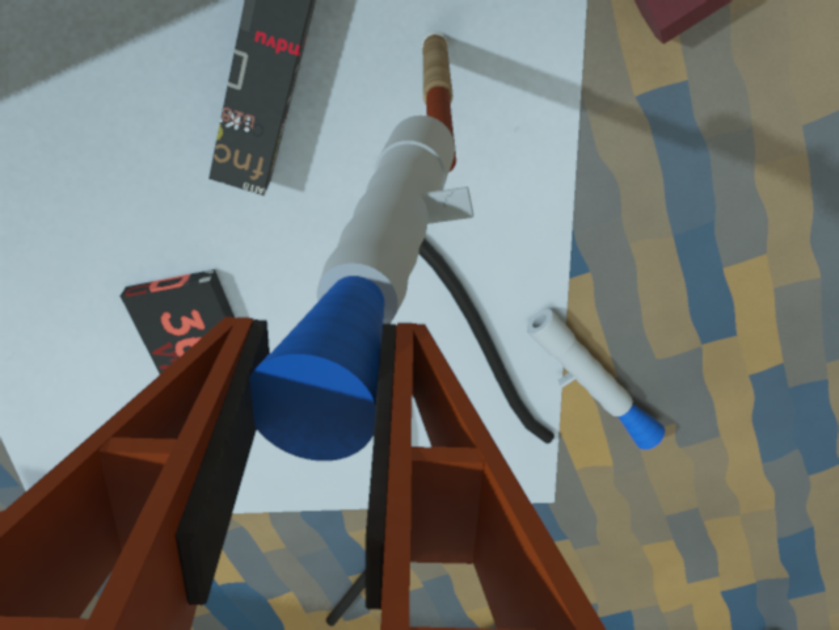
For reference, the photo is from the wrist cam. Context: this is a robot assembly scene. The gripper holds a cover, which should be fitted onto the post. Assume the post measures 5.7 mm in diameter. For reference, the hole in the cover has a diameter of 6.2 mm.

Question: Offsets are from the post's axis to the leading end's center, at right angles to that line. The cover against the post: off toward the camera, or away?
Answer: toward the camera

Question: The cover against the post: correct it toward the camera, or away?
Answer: away

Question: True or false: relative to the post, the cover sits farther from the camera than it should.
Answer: False

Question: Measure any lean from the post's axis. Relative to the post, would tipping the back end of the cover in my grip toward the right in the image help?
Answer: Yes

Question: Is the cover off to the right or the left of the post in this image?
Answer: The left
